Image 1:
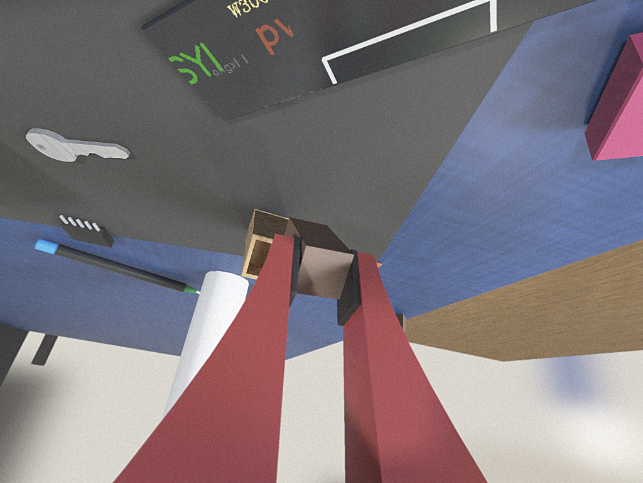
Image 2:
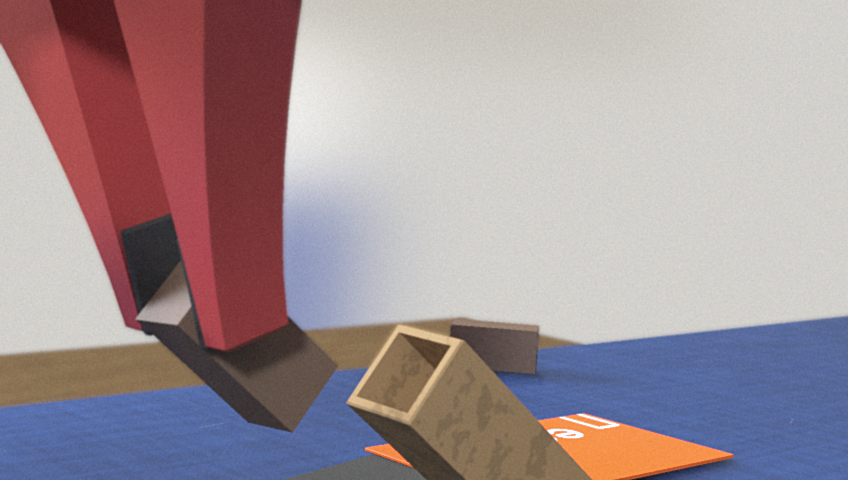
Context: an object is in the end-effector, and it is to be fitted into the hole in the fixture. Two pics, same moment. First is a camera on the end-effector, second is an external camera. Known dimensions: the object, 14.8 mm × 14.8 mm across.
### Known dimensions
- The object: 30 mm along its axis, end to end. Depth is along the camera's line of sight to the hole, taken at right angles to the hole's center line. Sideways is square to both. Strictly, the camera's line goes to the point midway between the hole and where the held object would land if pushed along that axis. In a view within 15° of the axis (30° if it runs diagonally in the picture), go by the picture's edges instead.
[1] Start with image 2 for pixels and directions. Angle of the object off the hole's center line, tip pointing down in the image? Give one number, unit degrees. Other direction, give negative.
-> 1

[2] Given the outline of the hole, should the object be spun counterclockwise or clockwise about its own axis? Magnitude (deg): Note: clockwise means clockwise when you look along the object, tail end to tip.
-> clockwise, 3°

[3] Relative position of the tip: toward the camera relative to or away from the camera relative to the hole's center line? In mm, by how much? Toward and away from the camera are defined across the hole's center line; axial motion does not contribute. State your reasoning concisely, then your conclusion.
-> Image 2: tip at (292, 394), hole at (403, 371)
Image 1: tip at (303, 239), hole at (268, 261)
Let g be the gap along the axis, d the offset away from image 2's camera, and s the offset downward in image 2
s ≈ 17.0 mm
In image 2 it looks 11.1 mm out along the axis: 0.79 g + 0.62 d - 0.03 s = 11.1
In image 1 it looks 13.2 mm across the axis (right is positive): 0.81 d + 0.58 s = 13.2
Solving: g = 11.5 mm, d = 4.1 mm
Answer: away, 4.1 mm

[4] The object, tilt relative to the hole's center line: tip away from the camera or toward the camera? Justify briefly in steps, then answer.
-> Tip at (292, 394)
30 mm back along its center line: (182, 289)
If it were straight, that would be at (186, 296)
The difference has a component of 8.9 px away from the camera
At about 2.92 px/mm, that's 8.9 / 2.92 = 3.0 mm
Its tail end leans asin(3.0 / 30) = 6° that way, so its tip points toward the camera
Answer: toward
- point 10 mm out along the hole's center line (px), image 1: (269, 269)
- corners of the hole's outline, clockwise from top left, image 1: (255, 239), (291, 248), (281, 281), (246, 273)
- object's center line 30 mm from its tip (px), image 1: (323, 273)
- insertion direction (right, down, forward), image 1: [-0.17, -0.27, 0.95]
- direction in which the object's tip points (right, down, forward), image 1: [-0.24, -0.33, 0.91]
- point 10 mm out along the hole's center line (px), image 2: (372, 340)
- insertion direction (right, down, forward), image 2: [0.55, 0.61, 0.57]
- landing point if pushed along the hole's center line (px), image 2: (329, 428)
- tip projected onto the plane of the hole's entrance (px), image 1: (299, 232)

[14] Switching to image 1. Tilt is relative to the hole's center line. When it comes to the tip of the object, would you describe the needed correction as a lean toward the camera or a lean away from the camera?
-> Away

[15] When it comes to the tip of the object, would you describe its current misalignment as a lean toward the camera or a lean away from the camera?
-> Toward
